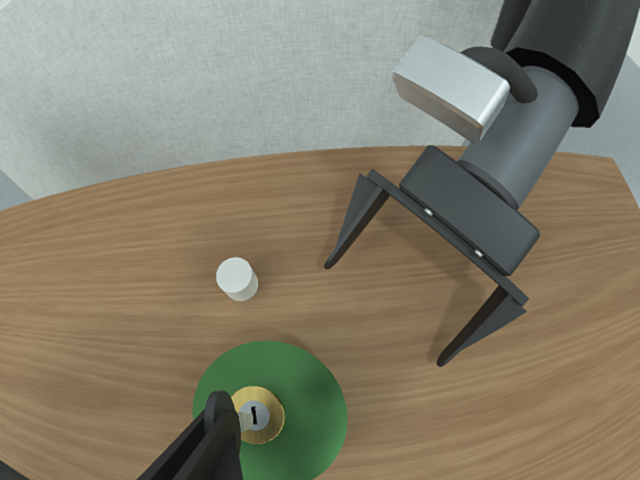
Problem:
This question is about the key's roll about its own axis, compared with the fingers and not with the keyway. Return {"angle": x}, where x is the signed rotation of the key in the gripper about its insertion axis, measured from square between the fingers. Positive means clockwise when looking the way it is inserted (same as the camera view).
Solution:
{"angle": -5.8}

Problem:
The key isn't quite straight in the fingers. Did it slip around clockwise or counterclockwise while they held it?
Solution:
It slipped around counterclockwise, 5.8 degrees.
